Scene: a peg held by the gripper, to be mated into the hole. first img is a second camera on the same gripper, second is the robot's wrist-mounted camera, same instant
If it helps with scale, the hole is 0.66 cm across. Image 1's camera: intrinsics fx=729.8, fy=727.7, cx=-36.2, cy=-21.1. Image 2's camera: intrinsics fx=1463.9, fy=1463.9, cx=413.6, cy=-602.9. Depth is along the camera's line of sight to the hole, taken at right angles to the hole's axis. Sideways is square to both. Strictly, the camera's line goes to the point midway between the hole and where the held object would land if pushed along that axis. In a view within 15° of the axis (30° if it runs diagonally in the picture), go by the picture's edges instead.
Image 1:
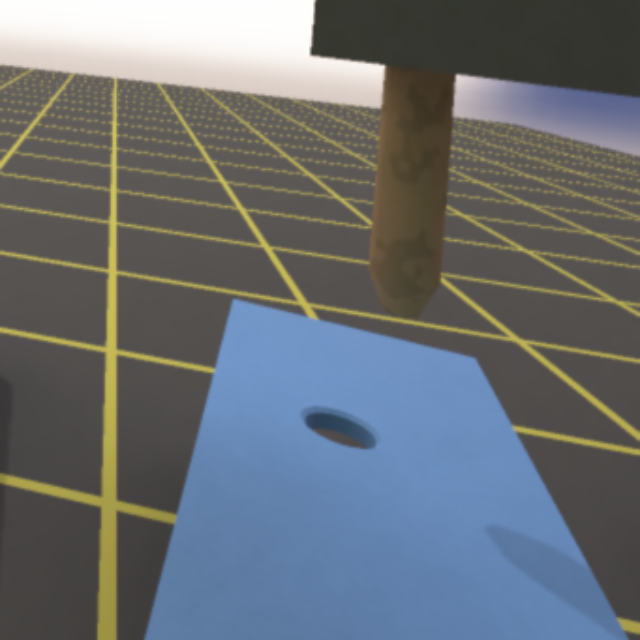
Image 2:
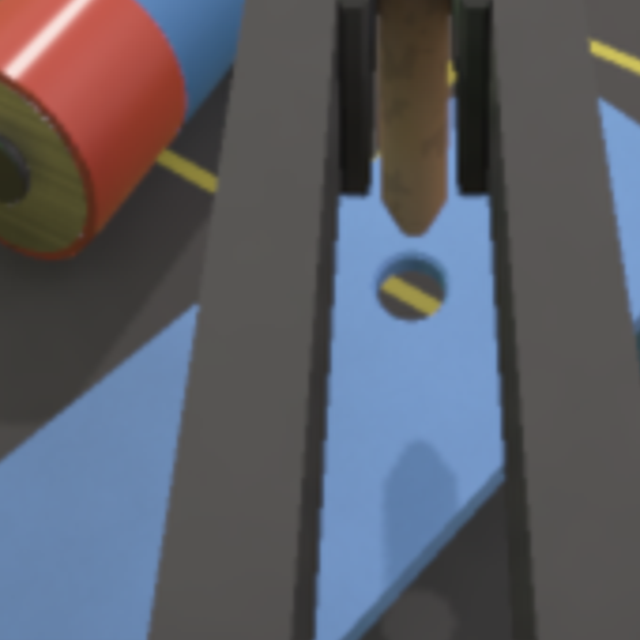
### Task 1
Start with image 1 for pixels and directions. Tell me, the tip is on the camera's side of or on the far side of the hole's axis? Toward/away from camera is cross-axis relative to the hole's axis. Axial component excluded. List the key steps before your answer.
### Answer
Image 1: tip at (400, 312), hole at (340, 426)
Image 2: tip at (414, 223), hole at (411, 285)
Let g be the gap along the axis, d the offset away from image 1's camera, and s the offset to the right in image 1
s ≈ 4.4 mm
In image 1 it looks 11.2 mm out along the axis: 0.91 g + 0.41 d - 0.01 s = 11.2
In image 2 it looks 0.3 mm across the axis (right is positive): 0.77 d + 0.63 s = 0.3
Solving: g = 13.8 mm, d = -3.2 mm
=> camera's side
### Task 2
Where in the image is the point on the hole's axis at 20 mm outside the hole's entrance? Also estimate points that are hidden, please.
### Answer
(355, 229)
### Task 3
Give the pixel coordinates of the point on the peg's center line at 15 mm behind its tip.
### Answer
(412, 156)
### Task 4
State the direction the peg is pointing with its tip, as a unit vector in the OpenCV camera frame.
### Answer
[-0.10, 0.99, -0.04]
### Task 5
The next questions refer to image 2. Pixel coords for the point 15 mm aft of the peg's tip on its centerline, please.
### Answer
(414, 86)
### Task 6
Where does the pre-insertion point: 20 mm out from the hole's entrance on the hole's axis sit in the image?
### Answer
(411, 117)
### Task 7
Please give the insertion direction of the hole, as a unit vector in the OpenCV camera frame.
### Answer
[0.00, 0.94, 0.33]
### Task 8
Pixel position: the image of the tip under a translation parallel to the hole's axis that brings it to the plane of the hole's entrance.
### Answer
(414, 340)
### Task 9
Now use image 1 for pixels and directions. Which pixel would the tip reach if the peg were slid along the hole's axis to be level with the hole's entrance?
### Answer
(389, 459)
